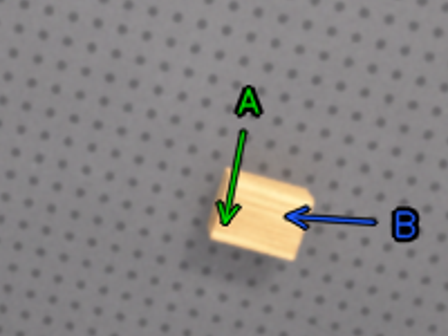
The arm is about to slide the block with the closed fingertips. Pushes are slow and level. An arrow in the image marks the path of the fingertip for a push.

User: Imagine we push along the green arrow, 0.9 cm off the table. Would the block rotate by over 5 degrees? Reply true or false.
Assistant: true
